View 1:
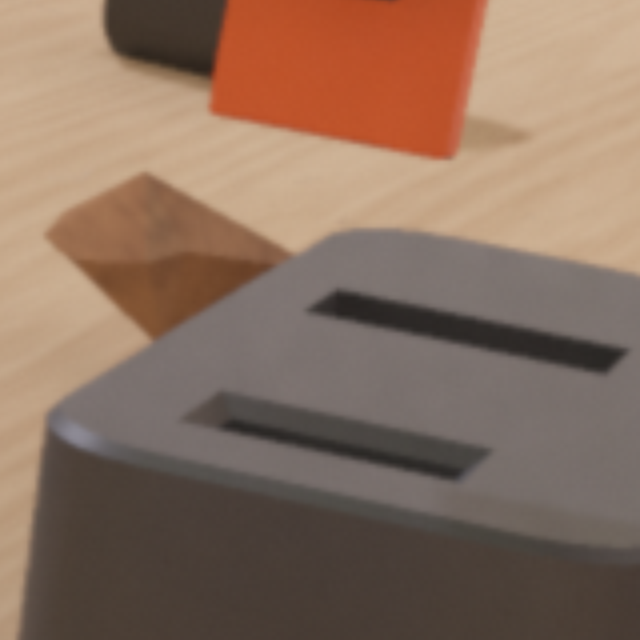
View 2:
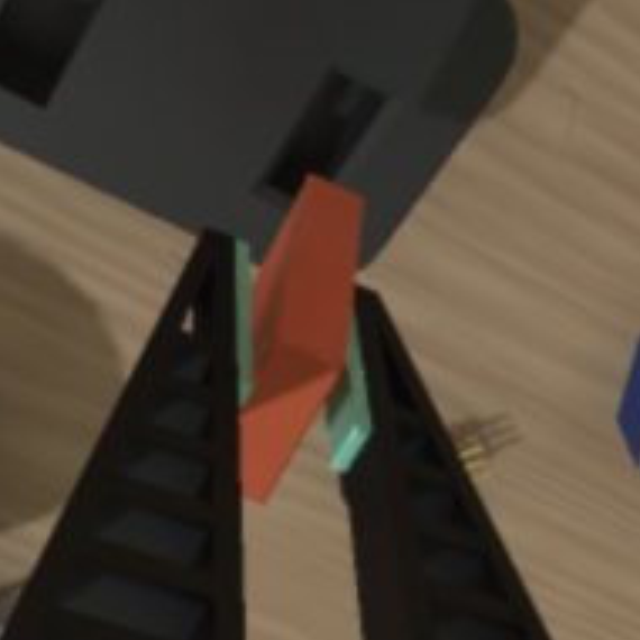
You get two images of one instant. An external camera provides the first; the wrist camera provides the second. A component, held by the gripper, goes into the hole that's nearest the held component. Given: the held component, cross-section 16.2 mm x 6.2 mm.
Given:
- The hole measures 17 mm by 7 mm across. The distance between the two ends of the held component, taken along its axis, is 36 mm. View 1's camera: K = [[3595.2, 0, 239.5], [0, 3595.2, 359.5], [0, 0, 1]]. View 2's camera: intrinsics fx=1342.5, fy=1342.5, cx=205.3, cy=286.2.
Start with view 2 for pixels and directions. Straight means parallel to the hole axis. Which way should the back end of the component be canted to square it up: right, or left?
It should be canted right.
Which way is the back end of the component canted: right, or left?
It's canted left.
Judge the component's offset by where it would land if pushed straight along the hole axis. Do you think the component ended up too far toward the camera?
No
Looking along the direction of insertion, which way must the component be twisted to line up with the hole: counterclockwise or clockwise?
clockwise
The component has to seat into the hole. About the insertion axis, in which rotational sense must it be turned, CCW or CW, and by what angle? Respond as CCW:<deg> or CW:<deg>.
CW:6
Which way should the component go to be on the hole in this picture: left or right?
right
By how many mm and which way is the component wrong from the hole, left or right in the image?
4.0 mm left
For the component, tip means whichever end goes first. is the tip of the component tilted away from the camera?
yes
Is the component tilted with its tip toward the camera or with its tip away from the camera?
It's tilted 6° with its tip away from the camera.
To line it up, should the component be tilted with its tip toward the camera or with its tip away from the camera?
Tilt it 6° with its tip toward the camera.
